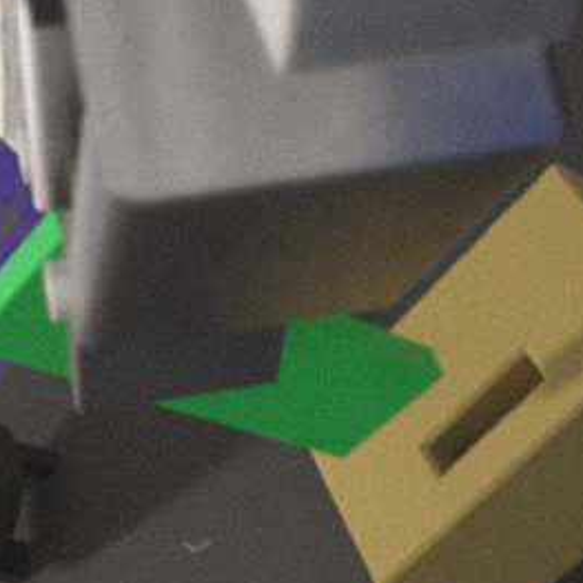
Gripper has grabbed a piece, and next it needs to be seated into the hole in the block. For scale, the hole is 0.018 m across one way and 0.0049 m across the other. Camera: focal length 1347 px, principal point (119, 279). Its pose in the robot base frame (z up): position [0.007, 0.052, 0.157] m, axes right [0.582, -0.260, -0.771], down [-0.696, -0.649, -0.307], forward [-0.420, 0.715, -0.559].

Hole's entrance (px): (481, 413)
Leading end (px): (388, 405)
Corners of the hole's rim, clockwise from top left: (422, 445), (523, 349), (543, 377), (439, 474)
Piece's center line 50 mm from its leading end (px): (42, 288)
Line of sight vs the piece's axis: 45°
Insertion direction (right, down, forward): [0.77, 0.31, 0.56]
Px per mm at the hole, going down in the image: 8.2
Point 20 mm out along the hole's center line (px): (372, 368)
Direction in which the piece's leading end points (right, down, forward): [0.79, 0.28, 0.54]
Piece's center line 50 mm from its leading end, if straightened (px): (53, 275)
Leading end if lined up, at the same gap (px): (417, 387)
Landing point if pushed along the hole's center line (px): (451, 429)
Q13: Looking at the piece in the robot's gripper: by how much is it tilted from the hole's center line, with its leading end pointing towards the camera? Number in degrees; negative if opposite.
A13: 1
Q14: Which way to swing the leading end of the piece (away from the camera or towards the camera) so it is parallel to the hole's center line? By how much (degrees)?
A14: Away, 1°
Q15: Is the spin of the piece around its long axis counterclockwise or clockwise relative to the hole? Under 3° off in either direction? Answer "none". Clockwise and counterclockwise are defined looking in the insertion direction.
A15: Clockwise
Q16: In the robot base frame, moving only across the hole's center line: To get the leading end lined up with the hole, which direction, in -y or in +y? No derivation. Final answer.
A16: -y
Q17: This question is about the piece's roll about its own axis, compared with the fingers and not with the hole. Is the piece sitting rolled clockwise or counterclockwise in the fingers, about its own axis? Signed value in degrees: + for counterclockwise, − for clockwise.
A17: 0
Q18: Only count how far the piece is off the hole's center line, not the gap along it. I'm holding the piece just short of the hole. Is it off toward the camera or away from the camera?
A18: It's off away from the camera.
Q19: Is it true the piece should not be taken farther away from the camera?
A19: Yes
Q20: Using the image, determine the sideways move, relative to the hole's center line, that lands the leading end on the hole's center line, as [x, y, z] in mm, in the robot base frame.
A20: [4.5, -1.2, 0.0]
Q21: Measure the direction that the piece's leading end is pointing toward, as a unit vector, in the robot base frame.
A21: [0.04, 0.00, -1.00]
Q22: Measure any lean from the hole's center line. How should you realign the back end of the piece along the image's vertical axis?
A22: Tilt it up
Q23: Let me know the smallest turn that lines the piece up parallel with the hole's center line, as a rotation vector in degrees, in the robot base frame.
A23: [0, 2, 0]
